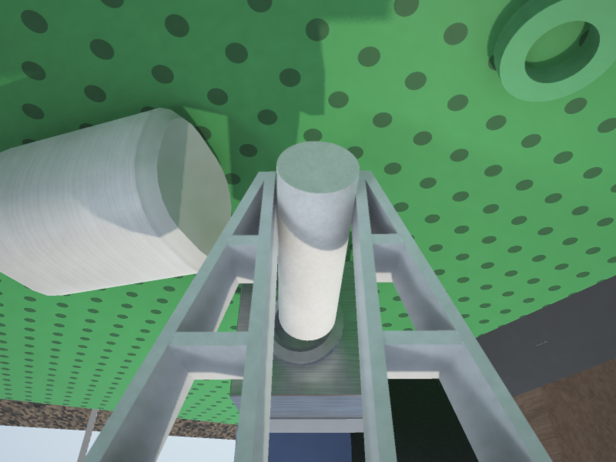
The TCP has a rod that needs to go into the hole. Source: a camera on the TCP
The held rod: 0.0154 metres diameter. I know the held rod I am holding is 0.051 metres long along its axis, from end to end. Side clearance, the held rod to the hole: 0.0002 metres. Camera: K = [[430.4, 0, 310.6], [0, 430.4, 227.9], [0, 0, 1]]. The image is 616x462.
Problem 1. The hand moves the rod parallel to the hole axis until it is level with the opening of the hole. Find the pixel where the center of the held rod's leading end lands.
[308, 327]

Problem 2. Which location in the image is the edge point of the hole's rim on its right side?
[327, 317]

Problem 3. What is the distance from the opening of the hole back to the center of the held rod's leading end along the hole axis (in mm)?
8.6 mm

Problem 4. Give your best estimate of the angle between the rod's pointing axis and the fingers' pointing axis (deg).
97 degrees

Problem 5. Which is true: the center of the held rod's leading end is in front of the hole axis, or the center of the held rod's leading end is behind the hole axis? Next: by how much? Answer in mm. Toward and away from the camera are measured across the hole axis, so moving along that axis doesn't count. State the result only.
in front, 2.5 mm

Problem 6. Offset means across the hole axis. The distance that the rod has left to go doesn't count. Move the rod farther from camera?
Yes

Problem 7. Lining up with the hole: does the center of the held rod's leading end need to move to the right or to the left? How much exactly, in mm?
left, 1.9 mm

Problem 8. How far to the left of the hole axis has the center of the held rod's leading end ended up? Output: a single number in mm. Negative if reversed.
-1.9

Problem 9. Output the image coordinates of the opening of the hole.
[300, 320]

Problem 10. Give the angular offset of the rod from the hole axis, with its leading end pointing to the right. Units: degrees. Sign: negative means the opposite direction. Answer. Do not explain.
-4

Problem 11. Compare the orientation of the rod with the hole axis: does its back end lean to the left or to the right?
right

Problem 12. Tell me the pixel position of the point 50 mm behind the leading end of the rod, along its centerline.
[317, 169]

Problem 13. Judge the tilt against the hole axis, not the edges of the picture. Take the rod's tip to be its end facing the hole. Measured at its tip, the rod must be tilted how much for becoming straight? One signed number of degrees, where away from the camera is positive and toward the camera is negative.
+7°

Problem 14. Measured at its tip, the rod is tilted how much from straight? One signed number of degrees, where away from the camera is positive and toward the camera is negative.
-7°

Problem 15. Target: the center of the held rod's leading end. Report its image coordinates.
[307, 314]
